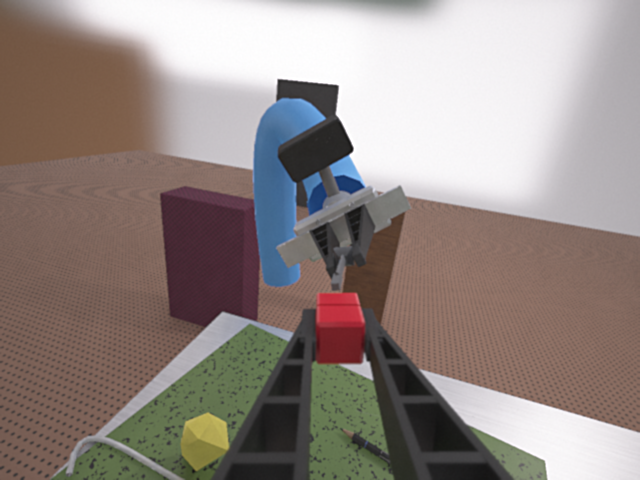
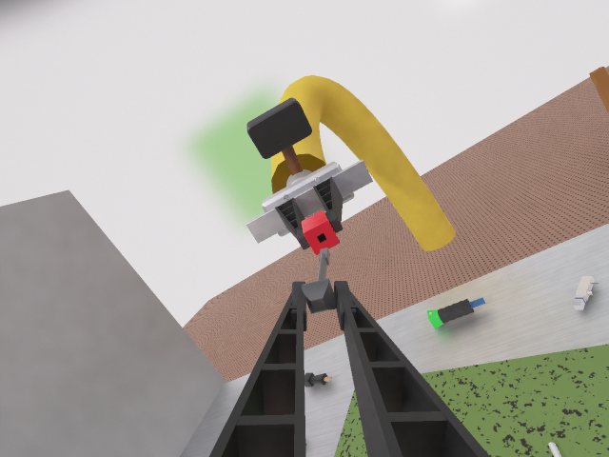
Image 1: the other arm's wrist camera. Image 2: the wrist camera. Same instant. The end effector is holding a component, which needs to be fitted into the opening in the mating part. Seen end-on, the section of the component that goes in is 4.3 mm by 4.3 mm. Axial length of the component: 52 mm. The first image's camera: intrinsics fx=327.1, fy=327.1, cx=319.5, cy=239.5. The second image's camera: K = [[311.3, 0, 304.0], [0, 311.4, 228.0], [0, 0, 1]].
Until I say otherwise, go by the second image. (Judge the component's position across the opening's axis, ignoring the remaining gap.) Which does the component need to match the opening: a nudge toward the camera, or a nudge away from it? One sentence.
It needs a nudge away from the camera.
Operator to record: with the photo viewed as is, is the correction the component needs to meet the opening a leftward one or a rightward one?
Rightward
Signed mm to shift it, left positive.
-1 mm
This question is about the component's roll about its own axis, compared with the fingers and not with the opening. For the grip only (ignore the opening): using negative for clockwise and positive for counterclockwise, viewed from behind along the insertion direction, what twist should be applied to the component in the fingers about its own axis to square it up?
-18°
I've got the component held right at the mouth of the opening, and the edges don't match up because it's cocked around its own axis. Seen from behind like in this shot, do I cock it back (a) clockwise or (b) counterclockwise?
b
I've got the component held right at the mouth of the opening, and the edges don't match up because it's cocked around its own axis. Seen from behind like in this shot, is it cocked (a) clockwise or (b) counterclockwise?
a
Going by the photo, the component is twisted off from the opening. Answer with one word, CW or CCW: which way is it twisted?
CW
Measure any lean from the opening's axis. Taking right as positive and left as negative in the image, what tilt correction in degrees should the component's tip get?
-10°
